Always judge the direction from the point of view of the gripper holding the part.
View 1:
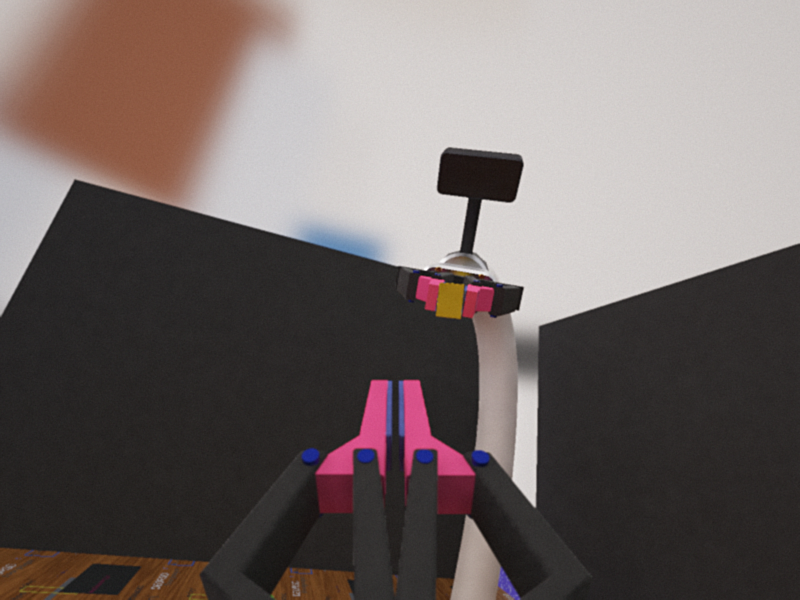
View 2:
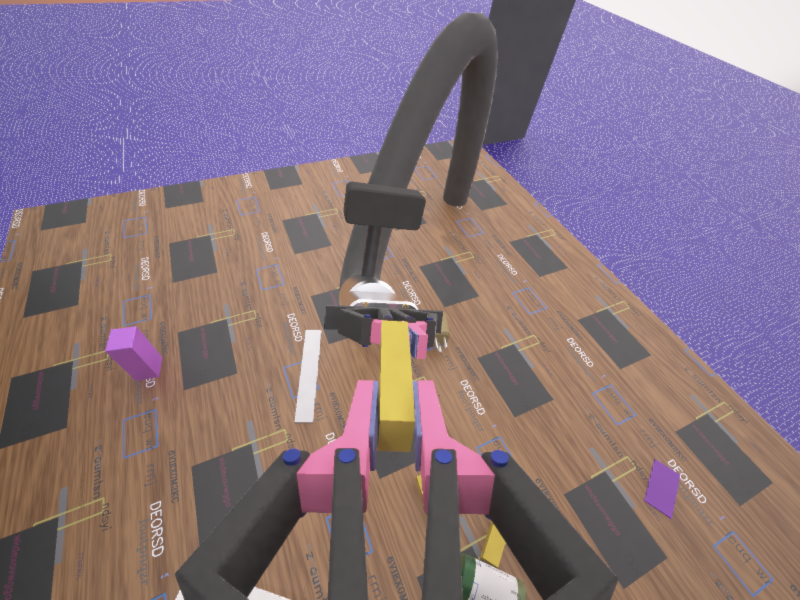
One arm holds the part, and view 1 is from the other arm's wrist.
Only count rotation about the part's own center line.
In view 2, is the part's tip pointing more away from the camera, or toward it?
Away
